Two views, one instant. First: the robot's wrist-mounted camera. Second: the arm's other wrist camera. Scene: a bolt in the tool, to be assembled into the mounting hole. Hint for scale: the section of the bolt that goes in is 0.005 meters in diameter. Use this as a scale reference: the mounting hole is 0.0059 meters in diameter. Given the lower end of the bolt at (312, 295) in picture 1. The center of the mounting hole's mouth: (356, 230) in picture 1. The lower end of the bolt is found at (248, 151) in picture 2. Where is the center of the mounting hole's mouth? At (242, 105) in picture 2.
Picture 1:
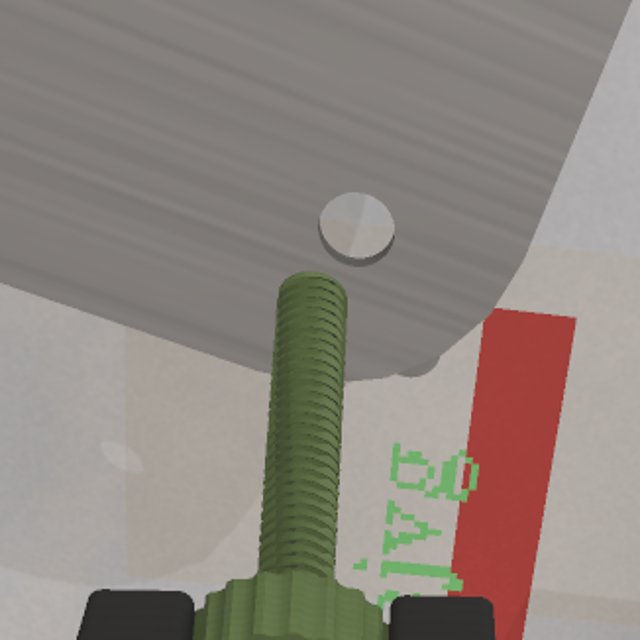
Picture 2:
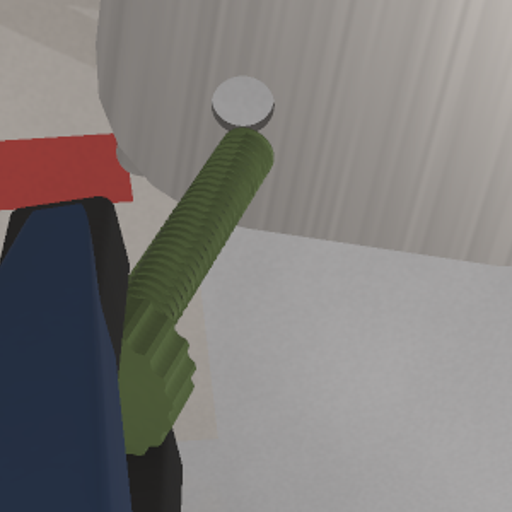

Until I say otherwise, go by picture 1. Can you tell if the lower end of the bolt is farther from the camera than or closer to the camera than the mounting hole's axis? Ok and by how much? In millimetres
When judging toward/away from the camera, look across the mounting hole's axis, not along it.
closer, 0.4 mm
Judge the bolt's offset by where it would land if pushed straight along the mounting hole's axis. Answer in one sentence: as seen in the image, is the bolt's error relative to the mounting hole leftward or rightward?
Its error is leftward.
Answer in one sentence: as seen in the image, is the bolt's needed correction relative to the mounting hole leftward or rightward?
Its needed correction is rightward.
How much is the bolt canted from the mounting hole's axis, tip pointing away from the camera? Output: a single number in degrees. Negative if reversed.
-19.4
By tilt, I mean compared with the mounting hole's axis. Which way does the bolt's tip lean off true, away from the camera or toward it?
Toward
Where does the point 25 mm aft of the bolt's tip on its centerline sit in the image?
(295, 579)
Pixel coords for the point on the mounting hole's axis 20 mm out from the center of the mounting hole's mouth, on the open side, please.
(344, 344)
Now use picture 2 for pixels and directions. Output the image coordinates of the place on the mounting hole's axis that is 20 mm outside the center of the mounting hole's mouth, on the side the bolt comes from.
(244, 213)
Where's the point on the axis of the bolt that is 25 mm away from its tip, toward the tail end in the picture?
(137, 322)
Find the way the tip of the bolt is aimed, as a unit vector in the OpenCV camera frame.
[0.30, -0.65, 0.70]
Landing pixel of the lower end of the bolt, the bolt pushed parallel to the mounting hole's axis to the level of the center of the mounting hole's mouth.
(246, 79)
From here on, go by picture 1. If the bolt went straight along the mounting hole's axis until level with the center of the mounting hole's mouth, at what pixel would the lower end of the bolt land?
(324, 219)
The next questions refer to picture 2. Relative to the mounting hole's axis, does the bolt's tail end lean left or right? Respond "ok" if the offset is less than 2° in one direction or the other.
left
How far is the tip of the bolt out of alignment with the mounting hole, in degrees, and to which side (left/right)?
19.4 degrees, right
